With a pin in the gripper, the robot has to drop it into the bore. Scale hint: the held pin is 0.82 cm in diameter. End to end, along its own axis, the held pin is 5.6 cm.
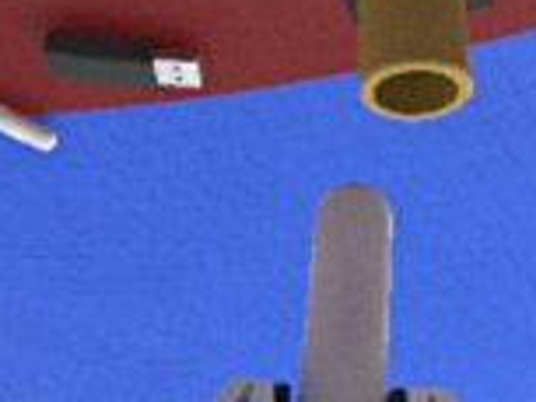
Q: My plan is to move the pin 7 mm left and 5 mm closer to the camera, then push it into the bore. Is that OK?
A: Not yet. That move goes the wrong way. Tilt the pin's tail end 3° right, pivoting on its tip. Move the pin 7 mm right and 5 mm closer to the camera. Then push it straight in.
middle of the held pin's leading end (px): x=355, y=187
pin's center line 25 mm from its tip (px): x=342, y=391
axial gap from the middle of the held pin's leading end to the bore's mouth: 10 mm
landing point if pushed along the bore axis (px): x=355, y=114
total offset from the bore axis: 8 mm
